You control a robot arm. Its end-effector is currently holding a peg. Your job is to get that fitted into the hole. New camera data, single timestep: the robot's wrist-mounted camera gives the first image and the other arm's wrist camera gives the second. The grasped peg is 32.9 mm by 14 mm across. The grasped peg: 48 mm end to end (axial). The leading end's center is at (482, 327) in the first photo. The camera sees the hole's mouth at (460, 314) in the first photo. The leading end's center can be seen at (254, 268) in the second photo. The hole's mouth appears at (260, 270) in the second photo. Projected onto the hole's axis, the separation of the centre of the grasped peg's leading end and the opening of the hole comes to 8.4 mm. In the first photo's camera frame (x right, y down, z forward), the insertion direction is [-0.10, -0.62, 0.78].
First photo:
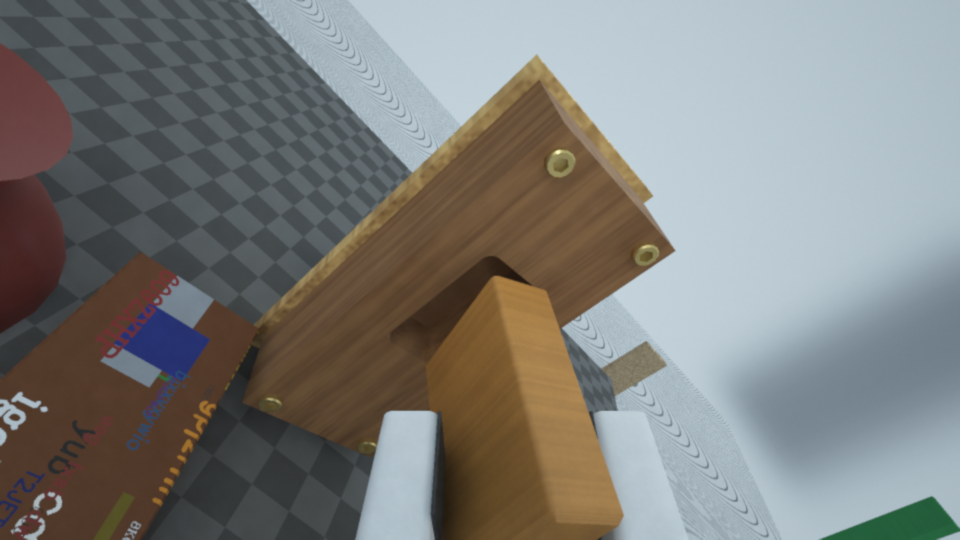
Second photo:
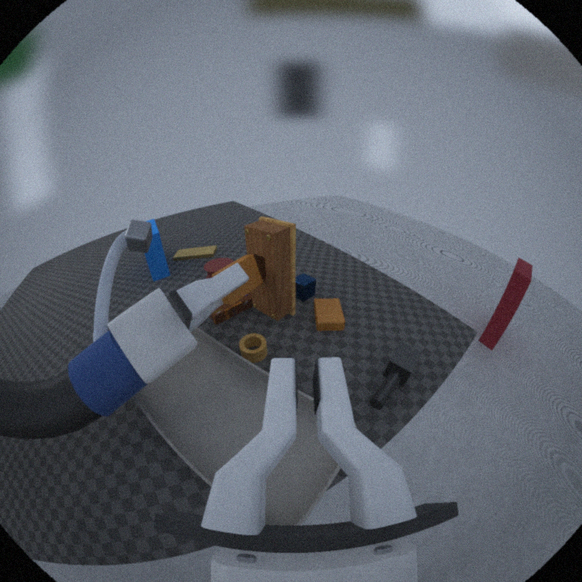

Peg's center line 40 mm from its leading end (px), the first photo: (519, 508)
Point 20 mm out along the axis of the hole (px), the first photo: (466, 379)
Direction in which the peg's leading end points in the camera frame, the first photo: [-0.15, -0.69, 0.71]
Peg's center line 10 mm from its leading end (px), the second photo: (248, 272)
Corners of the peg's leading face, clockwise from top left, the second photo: (246, 255), (253, 255), (262, 281), (255, 281)
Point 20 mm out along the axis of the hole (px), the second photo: (246, 277)
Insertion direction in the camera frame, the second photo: [0.65, -0.44, 0.62]
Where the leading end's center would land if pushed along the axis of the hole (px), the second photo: (260, 265)
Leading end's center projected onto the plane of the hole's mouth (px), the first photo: (478, 302)
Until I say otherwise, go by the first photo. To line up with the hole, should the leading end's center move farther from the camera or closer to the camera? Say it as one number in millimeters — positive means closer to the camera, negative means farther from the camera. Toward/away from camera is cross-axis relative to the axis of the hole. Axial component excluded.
-3.3
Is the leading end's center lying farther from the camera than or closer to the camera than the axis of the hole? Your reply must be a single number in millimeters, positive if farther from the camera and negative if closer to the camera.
-3.3
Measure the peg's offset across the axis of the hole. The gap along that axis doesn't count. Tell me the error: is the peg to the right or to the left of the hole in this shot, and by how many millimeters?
To the right, 4.8 millimeters
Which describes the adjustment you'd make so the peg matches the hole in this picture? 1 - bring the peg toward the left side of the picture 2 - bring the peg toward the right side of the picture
1
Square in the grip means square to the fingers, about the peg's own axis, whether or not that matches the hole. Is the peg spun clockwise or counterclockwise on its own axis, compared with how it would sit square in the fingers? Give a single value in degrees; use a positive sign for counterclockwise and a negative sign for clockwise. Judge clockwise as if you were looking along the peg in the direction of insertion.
-29.5
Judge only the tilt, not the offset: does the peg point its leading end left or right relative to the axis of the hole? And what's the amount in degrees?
Left, 2.9°
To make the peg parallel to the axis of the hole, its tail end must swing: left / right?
Left
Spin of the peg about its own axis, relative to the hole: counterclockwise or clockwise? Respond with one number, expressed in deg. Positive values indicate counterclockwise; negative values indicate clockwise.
18.2
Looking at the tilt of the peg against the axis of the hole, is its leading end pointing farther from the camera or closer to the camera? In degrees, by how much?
Closer, 5.5°
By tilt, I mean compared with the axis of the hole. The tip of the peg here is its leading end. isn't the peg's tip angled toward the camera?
yes
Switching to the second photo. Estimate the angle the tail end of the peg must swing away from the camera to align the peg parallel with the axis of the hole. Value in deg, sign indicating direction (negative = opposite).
4.4
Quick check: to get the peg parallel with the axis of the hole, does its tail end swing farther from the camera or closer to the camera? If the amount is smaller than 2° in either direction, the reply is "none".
Farther
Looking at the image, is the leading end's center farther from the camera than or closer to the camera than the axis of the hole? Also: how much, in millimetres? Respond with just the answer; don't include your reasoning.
Closer, 3.7 mm
